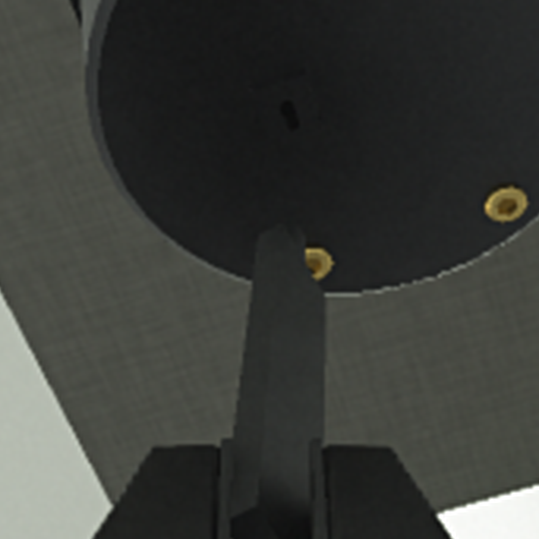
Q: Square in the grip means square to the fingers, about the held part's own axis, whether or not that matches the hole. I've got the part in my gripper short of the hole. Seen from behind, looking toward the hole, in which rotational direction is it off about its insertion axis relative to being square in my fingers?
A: Counter-clockwise

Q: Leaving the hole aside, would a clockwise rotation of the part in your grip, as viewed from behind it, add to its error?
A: No

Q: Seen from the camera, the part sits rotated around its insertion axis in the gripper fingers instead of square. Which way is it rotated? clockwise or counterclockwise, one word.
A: counterclockwise

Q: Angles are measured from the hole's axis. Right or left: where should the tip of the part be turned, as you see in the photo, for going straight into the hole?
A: left

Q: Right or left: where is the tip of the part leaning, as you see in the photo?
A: right

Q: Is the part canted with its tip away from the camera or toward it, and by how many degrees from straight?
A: Tip away from the camera, 19°

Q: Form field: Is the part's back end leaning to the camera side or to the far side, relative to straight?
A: The back end leans 19° to the camera side.

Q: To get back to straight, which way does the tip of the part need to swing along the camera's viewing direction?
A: Toward the camera

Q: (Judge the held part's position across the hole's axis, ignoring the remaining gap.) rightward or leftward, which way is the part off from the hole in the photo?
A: leftward
